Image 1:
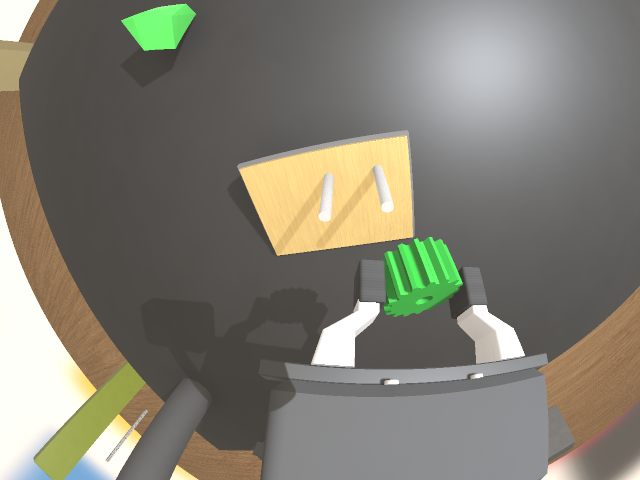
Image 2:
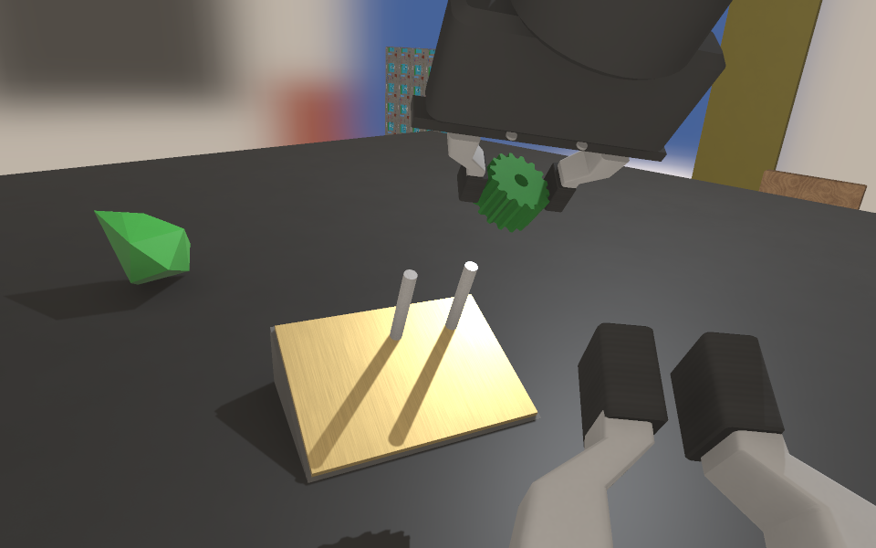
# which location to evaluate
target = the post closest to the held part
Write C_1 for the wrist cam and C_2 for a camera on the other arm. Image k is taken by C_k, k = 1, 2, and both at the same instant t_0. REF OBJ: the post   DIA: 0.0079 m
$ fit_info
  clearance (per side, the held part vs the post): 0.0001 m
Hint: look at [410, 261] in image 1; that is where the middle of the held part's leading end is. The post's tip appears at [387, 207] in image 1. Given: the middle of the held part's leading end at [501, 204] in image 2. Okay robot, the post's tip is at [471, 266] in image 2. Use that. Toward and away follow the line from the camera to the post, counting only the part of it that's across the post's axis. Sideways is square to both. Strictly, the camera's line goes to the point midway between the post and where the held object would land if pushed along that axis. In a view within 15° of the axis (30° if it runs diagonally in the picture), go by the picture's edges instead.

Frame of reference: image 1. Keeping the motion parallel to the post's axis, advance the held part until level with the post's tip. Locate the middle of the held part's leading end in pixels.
[395, 206]
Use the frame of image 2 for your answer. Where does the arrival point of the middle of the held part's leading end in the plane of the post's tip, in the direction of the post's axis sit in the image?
[479, 265]
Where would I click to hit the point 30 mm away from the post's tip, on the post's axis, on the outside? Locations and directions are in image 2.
[484, 227]
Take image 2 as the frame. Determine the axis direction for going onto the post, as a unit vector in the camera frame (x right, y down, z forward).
[-0.20, 0.71, 0.68]
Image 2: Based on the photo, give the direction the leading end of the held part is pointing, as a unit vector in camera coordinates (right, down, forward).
[-0.42, 0.50, 0.75]
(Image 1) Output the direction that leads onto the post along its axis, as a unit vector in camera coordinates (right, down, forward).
[0.07, -0.64, 0.76]
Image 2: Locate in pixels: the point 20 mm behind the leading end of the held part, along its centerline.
[521, 180]
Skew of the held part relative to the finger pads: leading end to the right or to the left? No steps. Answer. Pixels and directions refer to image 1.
left
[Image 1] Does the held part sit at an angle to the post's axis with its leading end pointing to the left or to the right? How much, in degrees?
left, 5.6°
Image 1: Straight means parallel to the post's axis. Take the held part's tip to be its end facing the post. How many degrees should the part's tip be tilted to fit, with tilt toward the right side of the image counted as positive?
5.6°
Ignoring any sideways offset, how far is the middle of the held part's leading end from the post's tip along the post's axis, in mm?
46 mm
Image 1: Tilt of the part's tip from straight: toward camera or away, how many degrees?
Toward, 16.6°
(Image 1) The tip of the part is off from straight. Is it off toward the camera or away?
toward
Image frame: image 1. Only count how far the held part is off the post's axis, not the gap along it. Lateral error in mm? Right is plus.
5 mm
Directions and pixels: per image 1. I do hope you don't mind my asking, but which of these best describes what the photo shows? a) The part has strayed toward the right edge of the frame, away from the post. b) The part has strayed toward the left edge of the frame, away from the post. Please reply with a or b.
a
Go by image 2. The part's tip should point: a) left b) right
b
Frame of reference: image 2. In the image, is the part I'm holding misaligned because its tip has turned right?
No
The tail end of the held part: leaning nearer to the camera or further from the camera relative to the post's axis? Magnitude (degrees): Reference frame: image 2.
nearer, 7.5°
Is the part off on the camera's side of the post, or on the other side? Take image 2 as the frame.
the other side
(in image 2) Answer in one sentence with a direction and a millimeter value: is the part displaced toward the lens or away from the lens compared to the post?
It is displaced 3 mm away from the lens.
